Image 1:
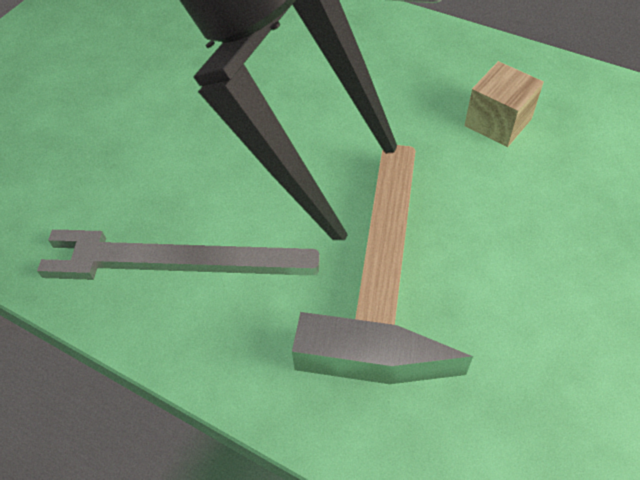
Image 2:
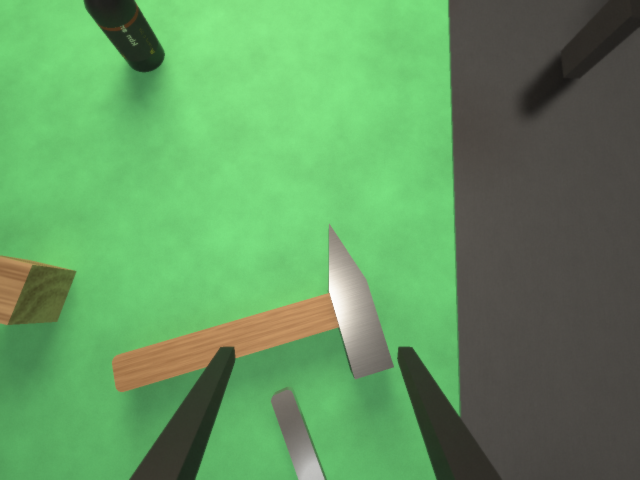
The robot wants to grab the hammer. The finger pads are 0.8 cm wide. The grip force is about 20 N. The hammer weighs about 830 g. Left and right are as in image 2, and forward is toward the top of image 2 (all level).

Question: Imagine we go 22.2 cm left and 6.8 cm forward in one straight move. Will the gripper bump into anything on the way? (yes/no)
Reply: no
